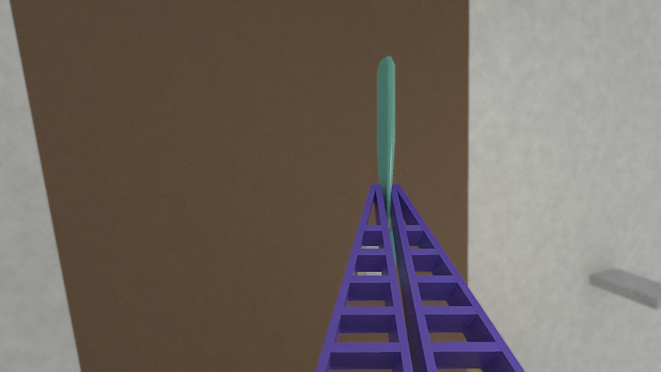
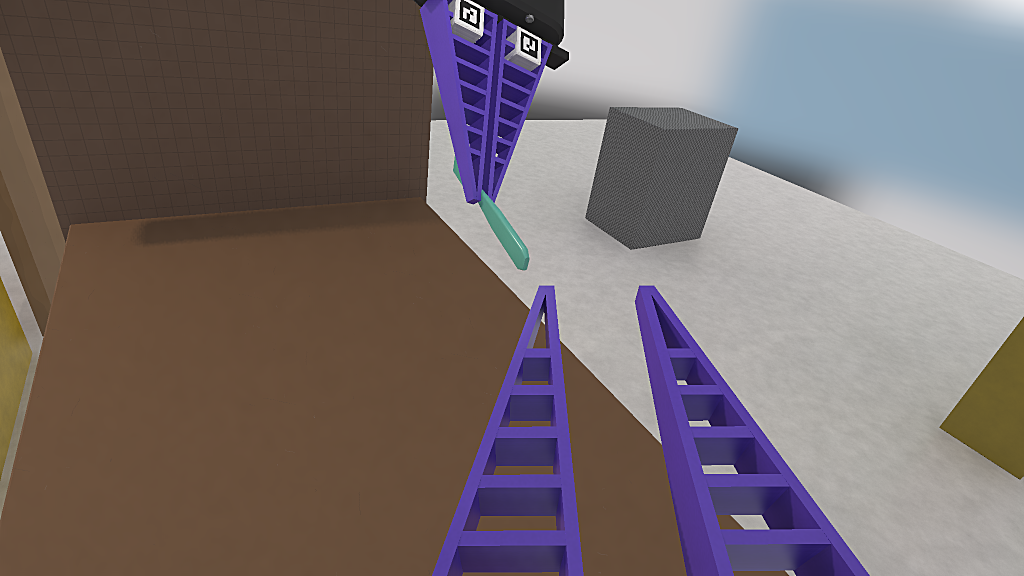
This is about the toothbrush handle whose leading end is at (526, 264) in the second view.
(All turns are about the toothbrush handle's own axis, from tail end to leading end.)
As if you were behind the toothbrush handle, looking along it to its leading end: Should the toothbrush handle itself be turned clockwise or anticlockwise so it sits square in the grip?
anticlockwise
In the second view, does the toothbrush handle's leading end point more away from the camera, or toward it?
toward
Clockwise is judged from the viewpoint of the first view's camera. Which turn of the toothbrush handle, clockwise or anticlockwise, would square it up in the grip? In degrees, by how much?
anticlockwise, 18 degrees
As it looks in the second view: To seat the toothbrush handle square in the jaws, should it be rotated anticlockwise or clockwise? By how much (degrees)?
clockwise, 18 degrees
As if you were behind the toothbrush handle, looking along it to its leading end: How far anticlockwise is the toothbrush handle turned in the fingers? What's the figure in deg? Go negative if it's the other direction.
-18
